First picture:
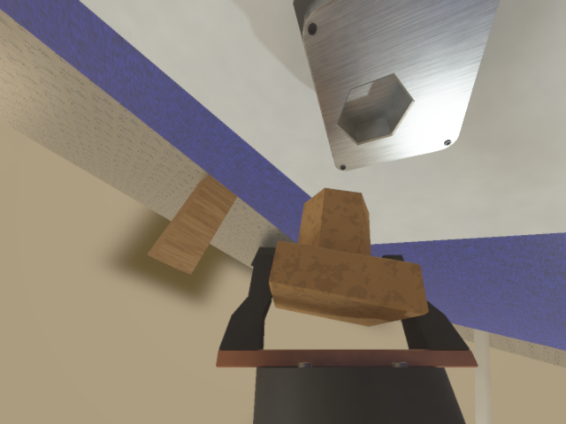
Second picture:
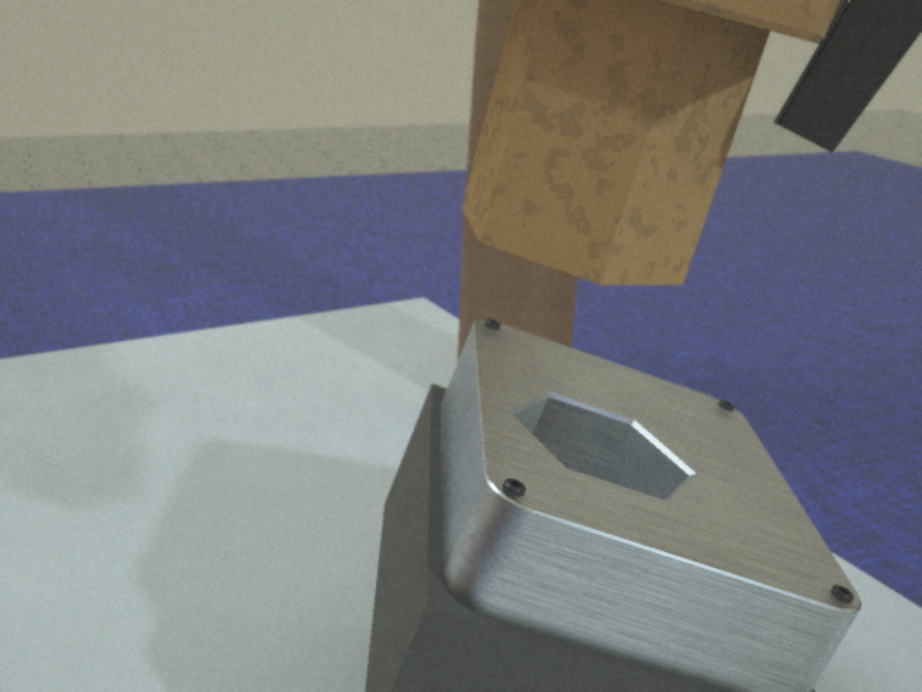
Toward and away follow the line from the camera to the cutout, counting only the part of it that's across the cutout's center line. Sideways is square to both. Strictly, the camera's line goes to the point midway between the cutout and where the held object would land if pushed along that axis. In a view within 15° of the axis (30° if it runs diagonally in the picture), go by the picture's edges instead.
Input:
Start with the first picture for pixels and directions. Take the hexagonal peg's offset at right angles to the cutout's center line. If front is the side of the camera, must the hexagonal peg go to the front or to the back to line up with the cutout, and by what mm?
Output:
To the front, 28.5 mm.
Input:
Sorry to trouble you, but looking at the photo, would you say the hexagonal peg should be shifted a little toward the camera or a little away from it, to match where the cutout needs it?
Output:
toward
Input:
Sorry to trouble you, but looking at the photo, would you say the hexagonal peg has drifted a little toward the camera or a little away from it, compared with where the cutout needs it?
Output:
away
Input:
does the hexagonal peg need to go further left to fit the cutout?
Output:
no
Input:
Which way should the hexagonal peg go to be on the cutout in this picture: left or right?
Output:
right
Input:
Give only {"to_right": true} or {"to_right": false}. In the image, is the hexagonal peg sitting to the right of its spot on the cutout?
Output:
{"to_right": false}
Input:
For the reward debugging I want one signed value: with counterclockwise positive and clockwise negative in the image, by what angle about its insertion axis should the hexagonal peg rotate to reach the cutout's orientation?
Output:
23°
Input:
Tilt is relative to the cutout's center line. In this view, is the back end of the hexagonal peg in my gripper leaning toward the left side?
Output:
Yes
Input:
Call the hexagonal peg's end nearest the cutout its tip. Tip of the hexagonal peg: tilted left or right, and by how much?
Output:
Right by 6°
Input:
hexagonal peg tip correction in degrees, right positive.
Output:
-6
